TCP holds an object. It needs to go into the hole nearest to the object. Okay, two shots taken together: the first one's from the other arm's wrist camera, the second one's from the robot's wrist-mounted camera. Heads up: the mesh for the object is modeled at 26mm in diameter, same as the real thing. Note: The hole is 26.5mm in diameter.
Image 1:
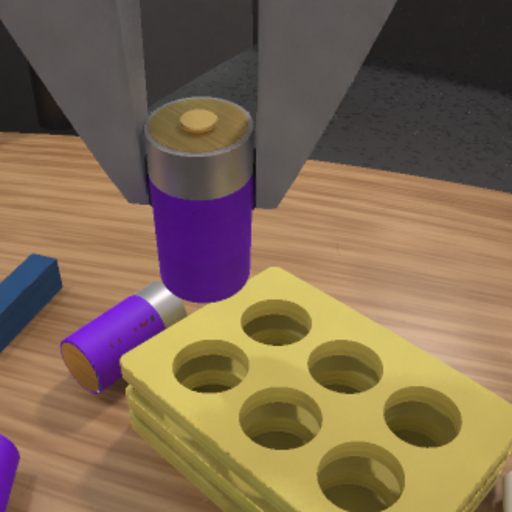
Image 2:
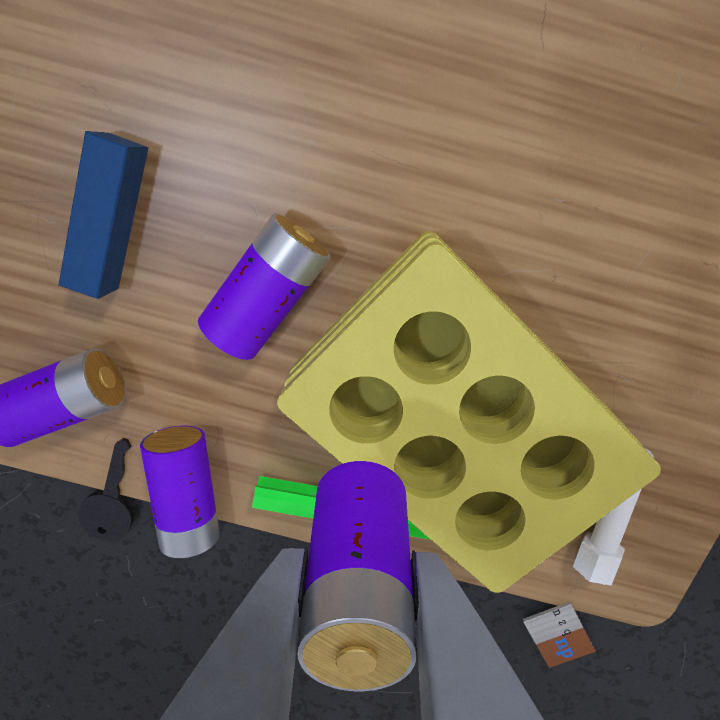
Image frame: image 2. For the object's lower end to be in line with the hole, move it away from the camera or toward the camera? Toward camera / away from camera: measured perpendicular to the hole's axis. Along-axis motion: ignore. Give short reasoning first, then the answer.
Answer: Image 2: leading end at (361, 494), hole at (366, 410)
Image 1: leading end at (205, 270), hole at (210, 365)
Let g be the gap along the axis, d the offset away from image 2's camera, and s the offset to the right in image 2
s ≈ 0.8 mm
In image 2 it looks 24.3 mm out along the axis: 0.42 g + 0.91 d = 24.3
In image 1 it looks 27.4 mm out along the axis: 0.72 g - 0.69 d - 0.12 s = 27.4
Solving: g = 44.2 mm, d = 6.3 mm
So: toward

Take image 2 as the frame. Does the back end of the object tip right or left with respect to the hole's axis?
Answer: right

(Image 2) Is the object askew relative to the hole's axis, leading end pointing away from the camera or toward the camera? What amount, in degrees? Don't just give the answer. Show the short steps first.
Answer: Leading end at (361, 494)
50 mm back along its center line: (356, 658)
If it were straight, that would be at (350, 627)
The difference has a component of 33.0 px away from the camera
At about 3.66 px/mm, that's 33.0 / 3.66 = 9.0 mm
Its back end leans asin(9.0 / 50) = 10° that way, so its leading end points toward the camera
So: 10° toward

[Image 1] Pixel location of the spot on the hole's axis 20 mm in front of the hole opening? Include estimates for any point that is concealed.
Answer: (208, 320)

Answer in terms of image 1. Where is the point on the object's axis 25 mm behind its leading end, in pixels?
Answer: (202, 203)

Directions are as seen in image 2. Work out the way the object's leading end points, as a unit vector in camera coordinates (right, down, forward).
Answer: [0.02, -0.50, 0.86]

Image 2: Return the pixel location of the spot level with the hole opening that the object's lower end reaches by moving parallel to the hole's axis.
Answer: (366, 426)

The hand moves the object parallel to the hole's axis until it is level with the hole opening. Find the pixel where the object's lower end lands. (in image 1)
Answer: (210, 378)
